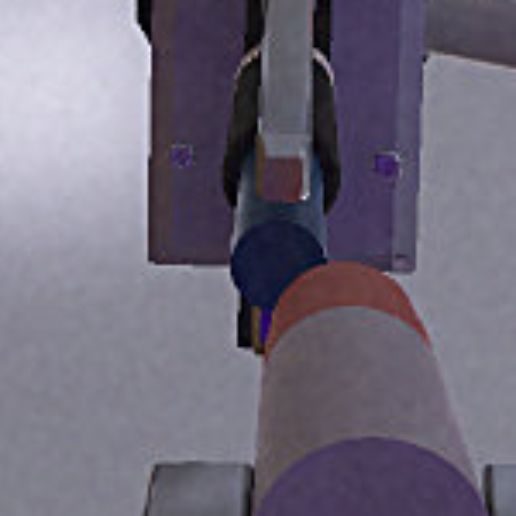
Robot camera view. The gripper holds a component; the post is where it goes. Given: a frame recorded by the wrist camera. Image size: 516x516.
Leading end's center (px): (344, 333)
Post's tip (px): (278, 266)
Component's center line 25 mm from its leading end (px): (352, 393)
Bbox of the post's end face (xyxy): [230, 220, 326, 312]
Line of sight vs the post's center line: 16.1°
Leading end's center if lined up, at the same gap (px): (277, 301)
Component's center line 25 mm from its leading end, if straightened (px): (351, 422)
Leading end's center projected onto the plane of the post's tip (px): (341, 296)

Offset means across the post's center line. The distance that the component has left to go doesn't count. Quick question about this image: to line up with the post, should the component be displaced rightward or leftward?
It should be displaced leftward.

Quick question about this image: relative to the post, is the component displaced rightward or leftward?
It's displaced rightward.

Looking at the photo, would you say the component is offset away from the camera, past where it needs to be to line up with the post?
Yes

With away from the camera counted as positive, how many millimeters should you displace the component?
-3.4 mm

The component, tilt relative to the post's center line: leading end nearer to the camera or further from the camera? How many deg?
6.0° further

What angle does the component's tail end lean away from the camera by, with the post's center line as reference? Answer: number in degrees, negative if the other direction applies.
-6.0
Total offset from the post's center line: 7.3 mm
